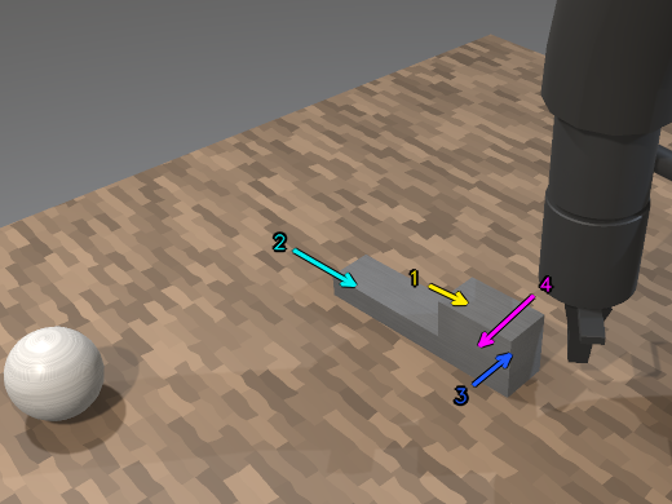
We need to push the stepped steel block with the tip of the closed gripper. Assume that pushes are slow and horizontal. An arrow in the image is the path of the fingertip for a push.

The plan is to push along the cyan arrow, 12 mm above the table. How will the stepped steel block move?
It slides along with almost no turn.
